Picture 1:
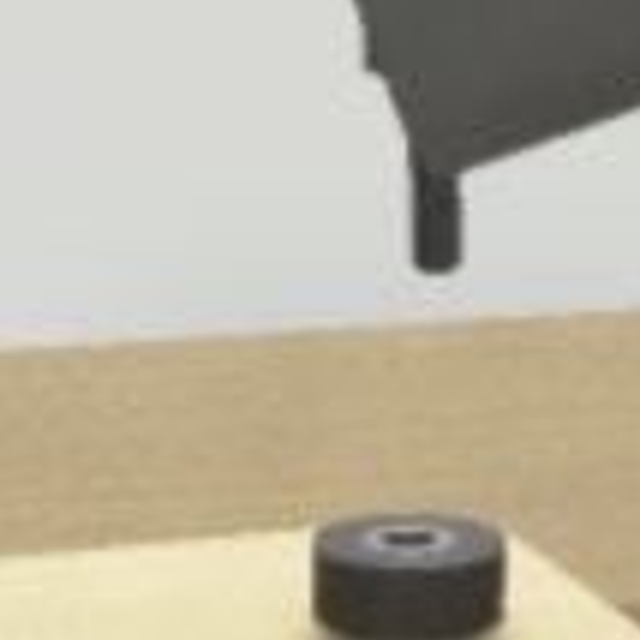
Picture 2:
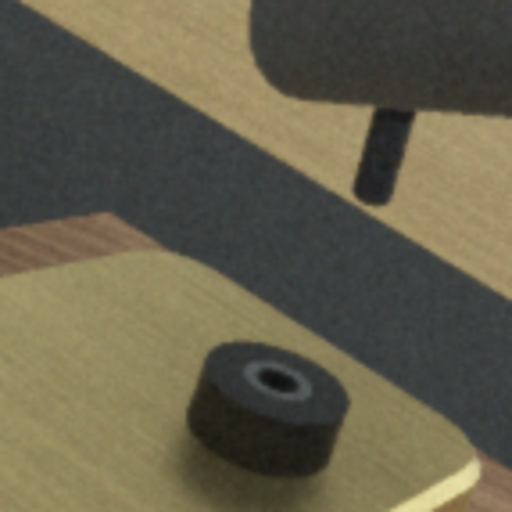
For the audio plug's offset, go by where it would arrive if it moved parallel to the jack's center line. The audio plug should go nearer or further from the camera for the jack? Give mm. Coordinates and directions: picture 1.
Nearer, 1.2 mm.
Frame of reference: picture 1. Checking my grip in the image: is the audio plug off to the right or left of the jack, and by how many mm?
Right, 1.8 mm
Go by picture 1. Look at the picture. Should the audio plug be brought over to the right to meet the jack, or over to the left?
left
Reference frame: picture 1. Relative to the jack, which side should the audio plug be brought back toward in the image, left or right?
Left
